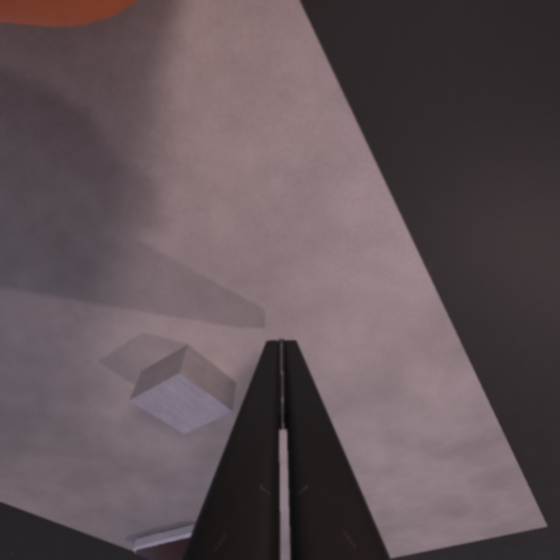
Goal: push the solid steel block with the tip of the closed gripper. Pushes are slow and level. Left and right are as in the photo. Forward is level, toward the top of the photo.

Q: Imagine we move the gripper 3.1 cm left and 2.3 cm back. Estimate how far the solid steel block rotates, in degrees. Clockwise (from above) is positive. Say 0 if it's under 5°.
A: 0
